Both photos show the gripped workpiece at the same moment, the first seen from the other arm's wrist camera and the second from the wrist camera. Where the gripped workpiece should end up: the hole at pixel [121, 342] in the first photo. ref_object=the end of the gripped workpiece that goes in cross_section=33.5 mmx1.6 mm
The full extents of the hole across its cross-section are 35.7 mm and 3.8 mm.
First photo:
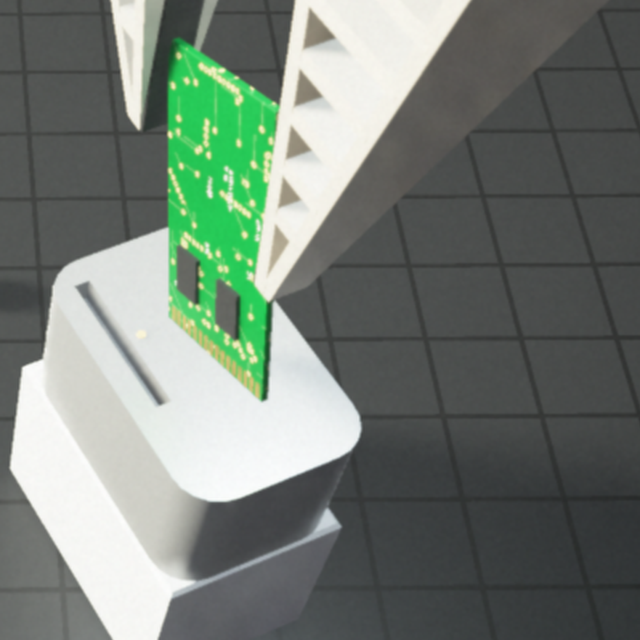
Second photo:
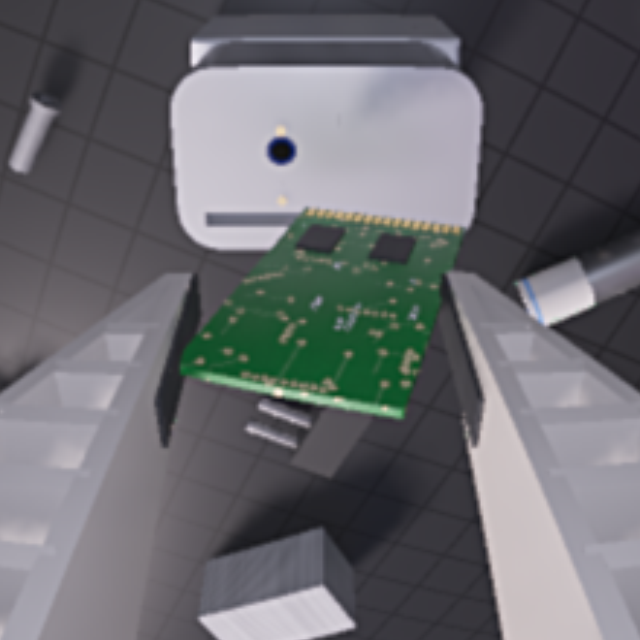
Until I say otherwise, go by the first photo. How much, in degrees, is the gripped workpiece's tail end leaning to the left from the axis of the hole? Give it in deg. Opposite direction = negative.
11
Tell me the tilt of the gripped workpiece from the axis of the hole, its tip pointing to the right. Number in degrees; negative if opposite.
11
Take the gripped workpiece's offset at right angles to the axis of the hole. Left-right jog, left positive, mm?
19.4 mm
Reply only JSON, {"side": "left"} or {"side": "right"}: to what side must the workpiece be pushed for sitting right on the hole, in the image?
{"side": "left"}
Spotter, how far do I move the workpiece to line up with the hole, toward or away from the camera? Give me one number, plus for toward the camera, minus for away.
-11.7 mm
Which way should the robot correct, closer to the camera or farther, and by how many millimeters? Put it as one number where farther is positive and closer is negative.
+11.7 mm
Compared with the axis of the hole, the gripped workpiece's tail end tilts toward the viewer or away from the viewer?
away
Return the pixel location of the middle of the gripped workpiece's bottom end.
[216, 357]
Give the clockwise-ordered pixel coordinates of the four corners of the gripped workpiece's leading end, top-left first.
[168, 318], [175, 315], [268, 400], [261, 403]
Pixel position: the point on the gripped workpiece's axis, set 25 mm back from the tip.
[219, 249]
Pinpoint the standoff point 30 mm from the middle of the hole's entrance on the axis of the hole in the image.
[141, 246]
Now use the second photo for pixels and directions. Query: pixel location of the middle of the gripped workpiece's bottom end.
[383, 219]
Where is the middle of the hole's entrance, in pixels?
[282, 219]
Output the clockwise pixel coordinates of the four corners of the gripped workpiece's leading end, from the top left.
[306, 206], [465, 226], [464, 233], [306, 213]
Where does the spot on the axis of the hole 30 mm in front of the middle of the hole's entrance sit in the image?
[276, 282]
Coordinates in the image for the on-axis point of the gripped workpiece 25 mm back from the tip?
[351, 274]
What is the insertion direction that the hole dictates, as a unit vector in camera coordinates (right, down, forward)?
[0.00, -0.42, 0.91]
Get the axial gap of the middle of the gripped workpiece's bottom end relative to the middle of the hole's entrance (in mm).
16.1
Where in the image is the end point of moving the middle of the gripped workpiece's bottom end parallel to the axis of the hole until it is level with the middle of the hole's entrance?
[378, 190]
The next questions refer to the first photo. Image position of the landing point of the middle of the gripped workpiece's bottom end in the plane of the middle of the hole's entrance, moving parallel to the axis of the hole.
[202, 406]
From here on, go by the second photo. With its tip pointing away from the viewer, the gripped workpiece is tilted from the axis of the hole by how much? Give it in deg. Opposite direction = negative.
1
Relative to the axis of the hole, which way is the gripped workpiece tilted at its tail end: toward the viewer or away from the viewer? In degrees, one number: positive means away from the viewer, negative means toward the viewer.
-1
